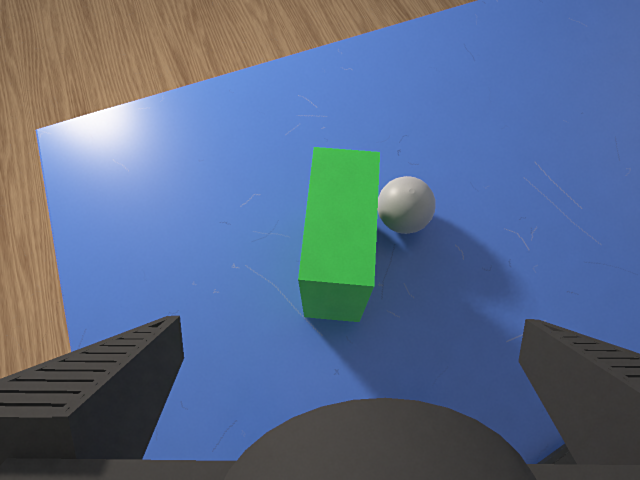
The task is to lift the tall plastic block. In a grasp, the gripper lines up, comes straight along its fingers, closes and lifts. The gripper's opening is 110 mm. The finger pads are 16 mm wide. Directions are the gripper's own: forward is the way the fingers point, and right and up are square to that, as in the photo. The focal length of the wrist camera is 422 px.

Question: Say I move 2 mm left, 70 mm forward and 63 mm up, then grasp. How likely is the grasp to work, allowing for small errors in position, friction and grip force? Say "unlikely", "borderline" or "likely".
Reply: unlikely

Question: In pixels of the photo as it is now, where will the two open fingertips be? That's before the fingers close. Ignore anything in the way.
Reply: (214, 126) and (466, 128)

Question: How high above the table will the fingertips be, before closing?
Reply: 85 mm
